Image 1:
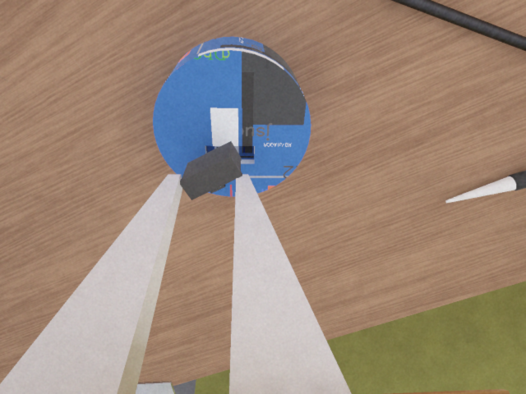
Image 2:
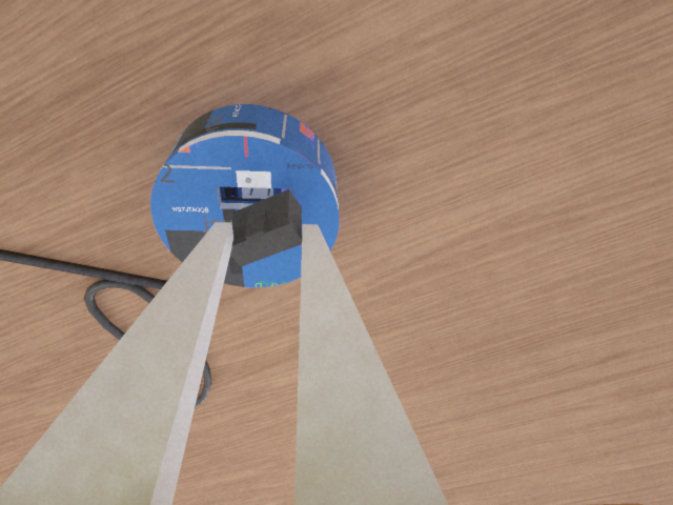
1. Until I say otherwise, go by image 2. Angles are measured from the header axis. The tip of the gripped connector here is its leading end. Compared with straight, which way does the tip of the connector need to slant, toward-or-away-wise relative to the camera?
Away from the camera
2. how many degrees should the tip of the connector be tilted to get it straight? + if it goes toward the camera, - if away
-5°
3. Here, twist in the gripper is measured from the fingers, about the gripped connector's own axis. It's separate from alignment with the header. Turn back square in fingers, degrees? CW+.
+28°
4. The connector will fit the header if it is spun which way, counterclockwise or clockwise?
clockwise
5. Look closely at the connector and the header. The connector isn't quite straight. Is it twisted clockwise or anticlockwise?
anticlockwise
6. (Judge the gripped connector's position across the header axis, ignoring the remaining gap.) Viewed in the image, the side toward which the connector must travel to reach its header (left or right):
Left
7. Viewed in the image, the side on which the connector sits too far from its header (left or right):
Right
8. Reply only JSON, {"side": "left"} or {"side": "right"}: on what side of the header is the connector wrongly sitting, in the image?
{"side": "right"}
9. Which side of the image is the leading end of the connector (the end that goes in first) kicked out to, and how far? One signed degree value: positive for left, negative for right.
2°
